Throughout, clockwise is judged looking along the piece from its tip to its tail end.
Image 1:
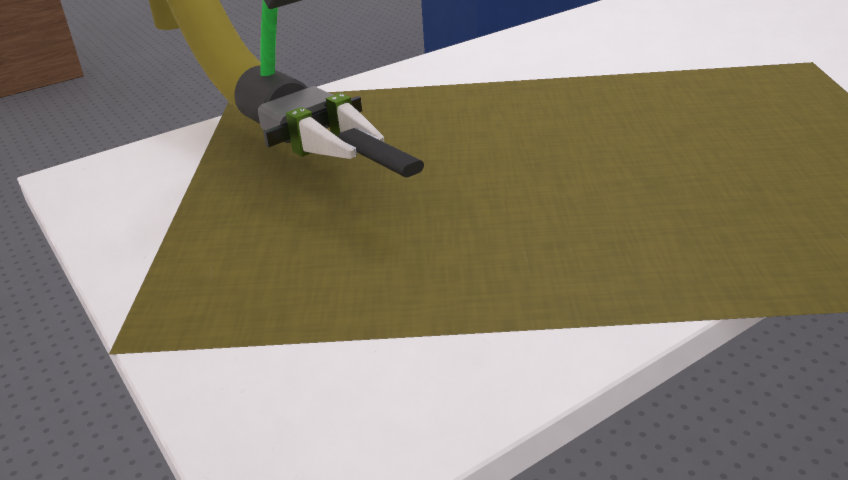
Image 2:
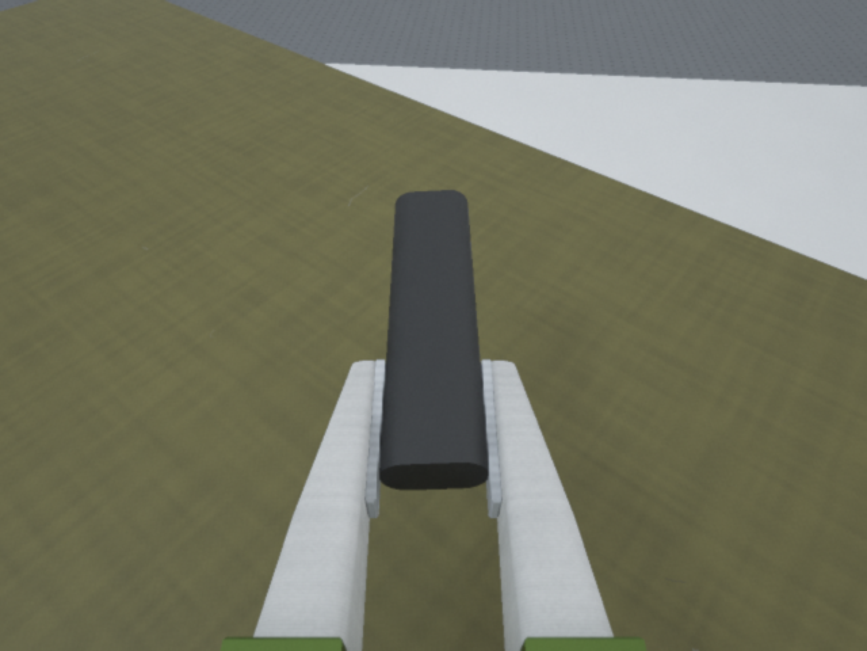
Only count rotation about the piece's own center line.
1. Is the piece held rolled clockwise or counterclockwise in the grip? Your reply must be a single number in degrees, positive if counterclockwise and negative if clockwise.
-3
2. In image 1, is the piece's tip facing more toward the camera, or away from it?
toward
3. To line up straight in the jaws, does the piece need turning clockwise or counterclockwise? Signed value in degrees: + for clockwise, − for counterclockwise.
-3
